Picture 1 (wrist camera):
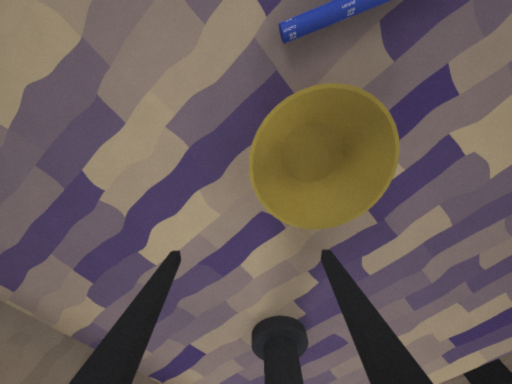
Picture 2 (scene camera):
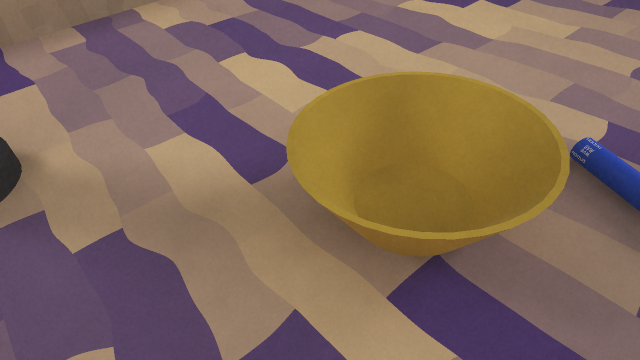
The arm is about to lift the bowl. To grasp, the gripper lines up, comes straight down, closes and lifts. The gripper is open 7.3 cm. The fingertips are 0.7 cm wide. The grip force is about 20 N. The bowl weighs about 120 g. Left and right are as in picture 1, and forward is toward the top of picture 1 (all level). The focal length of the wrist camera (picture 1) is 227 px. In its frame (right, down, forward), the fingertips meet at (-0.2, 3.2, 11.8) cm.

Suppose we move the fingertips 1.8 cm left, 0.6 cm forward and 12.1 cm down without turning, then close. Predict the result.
It swings in the fingers, since they grip too far from its center of mass.

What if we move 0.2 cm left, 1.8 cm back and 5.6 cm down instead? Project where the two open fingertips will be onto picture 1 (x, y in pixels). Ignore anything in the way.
(201, 226) and (295, 226)

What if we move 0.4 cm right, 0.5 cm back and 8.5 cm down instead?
(214, 195) and (297, 195)
